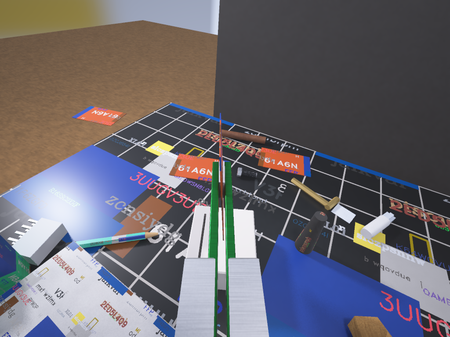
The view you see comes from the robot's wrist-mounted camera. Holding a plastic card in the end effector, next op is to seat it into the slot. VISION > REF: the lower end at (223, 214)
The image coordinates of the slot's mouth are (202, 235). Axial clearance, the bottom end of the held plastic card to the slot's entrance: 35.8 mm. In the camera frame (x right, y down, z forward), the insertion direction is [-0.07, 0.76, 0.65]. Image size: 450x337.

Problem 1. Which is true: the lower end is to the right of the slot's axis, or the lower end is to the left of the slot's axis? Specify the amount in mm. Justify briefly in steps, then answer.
Lower end at (223, 214), slot at (202, 235)
Gap along the axis ≈ 35.8 mm
Pushed straight in, it lands at (220, 236)
Its miss has a component of 18.2 px to the right
Scale that way ≈ 1.0 px/mm
Offset = 18.2 / 1.0 = 18.2 mm
Final answer: right, 18.2 mm
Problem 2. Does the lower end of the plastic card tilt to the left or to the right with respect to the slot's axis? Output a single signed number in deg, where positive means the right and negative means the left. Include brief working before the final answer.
Lower end at (223, 214)
50 mm back along its center line: (221, 172)
If it were straight, that would be at (228, 173)
The difference has a component of 6.7 px to the left
At about 1.32 px/mm, that's 6.7 / 1.32 = 5.1 mm
Its tail end leans asin(5.1 / 50) = 6° that way, so its lower end points to the right
Final answer: 6
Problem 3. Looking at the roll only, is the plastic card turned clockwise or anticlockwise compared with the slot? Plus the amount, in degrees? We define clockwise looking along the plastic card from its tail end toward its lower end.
anticlockwise, 3°
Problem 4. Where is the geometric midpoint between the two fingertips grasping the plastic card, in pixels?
(221, 169)
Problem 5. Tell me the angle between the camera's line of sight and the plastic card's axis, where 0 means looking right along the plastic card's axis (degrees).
38°
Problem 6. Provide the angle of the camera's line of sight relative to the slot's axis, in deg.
32°
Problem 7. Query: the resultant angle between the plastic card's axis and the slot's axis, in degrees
6°
